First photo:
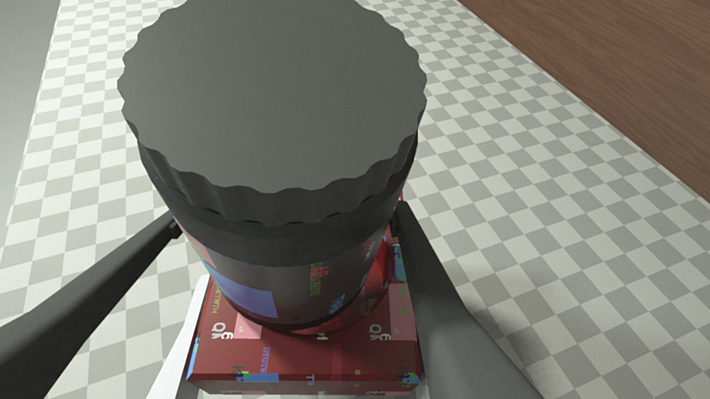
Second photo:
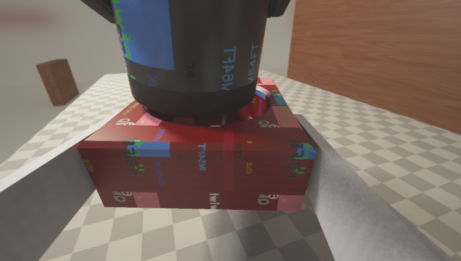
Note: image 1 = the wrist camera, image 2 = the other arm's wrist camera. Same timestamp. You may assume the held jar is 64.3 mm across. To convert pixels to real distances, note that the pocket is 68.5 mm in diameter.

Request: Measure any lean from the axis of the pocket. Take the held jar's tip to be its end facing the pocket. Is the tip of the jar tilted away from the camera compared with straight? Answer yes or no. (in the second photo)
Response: yes

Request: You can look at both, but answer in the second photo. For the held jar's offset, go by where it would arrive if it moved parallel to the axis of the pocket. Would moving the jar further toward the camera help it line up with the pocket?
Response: No

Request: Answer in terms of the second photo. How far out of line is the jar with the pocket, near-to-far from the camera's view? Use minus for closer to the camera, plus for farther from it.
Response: -1.2 mm

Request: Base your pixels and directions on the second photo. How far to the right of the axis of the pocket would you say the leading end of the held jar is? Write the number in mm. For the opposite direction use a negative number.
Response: -7.5

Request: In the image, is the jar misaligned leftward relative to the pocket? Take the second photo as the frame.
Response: Yes

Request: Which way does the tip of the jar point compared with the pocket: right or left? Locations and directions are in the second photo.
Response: Left

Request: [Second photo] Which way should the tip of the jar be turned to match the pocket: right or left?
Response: Right
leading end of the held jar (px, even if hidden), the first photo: [294, 253]
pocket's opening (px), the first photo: [312, 253]
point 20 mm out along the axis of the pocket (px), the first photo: [309, 229]
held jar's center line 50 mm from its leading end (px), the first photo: [290, 189]
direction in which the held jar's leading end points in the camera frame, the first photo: [-0.11, 0.52, 0.85]
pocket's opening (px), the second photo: [210, 95]
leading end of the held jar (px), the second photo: [196, 89]
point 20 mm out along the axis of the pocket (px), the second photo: [208, 59]
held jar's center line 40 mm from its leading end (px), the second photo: [194, 3]
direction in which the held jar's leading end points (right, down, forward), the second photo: [-0.07, 0.82, 0.57]
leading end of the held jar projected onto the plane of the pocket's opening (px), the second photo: [197, 97]
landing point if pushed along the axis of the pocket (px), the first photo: [295, 257]

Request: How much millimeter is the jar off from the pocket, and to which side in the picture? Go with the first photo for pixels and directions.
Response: 7.5 mm to the left

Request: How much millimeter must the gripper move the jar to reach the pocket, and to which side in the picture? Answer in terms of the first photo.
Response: 7.5 mm to the right
